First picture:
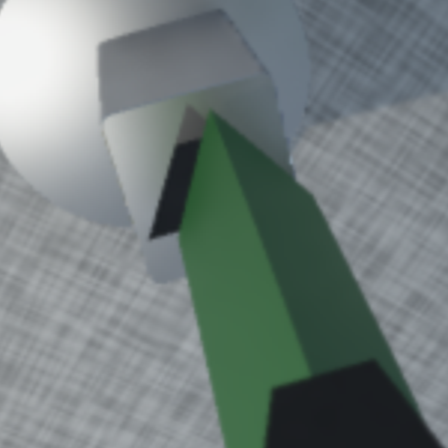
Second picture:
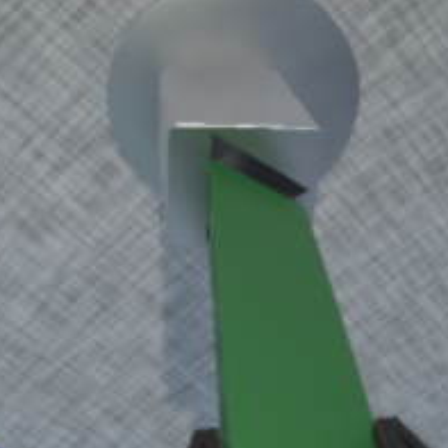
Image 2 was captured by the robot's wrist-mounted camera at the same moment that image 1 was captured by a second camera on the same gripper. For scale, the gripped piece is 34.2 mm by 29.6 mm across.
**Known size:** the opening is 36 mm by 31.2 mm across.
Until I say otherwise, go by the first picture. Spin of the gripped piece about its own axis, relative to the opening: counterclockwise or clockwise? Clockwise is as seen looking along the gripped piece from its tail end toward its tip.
counterclockwise

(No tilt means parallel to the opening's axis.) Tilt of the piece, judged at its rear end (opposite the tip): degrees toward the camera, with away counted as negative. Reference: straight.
-3°

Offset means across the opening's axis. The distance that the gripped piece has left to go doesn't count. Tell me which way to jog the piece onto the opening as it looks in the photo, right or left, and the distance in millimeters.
Left, 5.6 millimeters

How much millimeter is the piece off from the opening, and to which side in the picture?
5.6 mm to the right
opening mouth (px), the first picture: [209, 182]
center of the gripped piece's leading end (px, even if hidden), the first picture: [233, 179]
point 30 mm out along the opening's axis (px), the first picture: [226, 233]
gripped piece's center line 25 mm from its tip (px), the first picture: [251, 227]
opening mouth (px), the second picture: [243, 188]
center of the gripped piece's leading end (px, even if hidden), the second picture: [240, 206]
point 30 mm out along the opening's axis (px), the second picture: [257, 230]
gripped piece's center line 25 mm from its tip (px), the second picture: [246, 241]
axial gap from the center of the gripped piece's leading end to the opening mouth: 0.7 mm
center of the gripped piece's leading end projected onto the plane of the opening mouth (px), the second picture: [240, 205]
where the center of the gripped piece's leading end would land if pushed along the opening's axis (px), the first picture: [233, 178]
